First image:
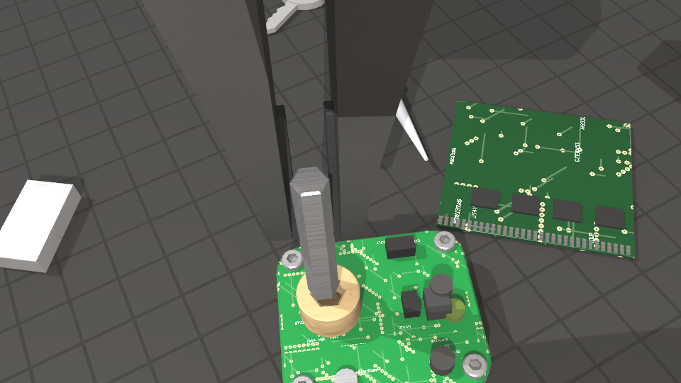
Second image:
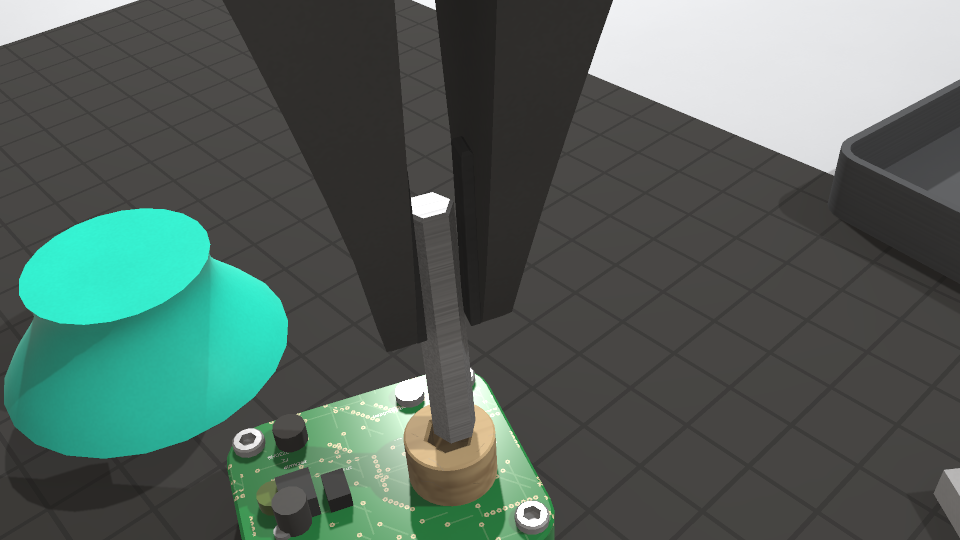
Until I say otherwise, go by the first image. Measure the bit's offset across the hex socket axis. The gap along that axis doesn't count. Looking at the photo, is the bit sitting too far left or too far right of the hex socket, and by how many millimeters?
Too far left, 1 mm
